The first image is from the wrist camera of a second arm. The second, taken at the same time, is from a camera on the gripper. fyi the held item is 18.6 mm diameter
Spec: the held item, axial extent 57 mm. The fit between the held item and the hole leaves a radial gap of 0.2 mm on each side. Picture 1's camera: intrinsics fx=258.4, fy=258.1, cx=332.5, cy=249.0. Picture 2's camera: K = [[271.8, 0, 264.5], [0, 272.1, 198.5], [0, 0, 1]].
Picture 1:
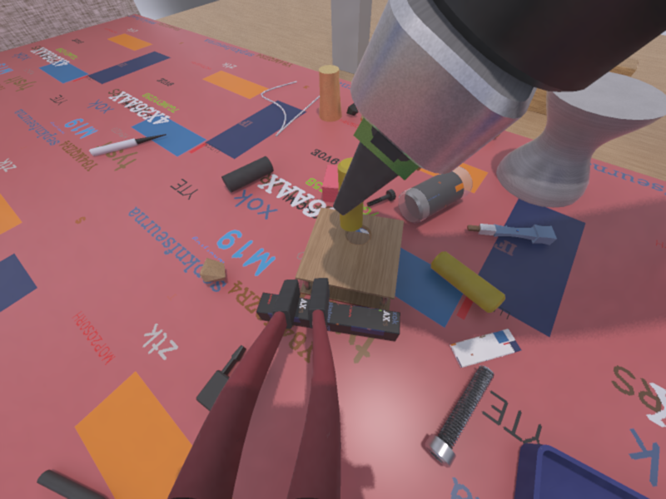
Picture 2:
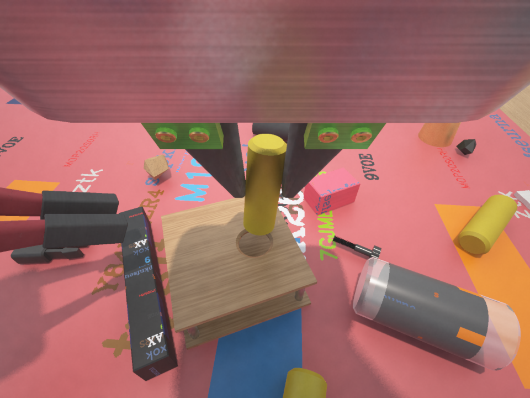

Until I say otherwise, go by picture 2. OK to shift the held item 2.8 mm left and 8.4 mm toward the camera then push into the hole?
Not yet. Swing the held item's rear end 5° left and 5° toward the camera, pivoting on its lower end. Then make that move, and push it straight in.
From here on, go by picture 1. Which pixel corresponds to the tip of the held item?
(351, 225)
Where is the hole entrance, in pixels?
(358, 234)
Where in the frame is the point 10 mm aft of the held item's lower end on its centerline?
(351, 216)
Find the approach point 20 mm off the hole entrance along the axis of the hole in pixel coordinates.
(359, 218)
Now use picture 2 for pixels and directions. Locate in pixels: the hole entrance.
(254, 241)
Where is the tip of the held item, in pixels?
(258, 225)
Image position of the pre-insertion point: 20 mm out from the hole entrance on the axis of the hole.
(253, 219)
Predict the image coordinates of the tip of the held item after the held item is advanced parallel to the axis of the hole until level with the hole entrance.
(258, 229)
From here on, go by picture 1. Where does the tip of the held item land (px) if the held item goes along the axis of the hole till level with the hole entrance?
(351, 228)
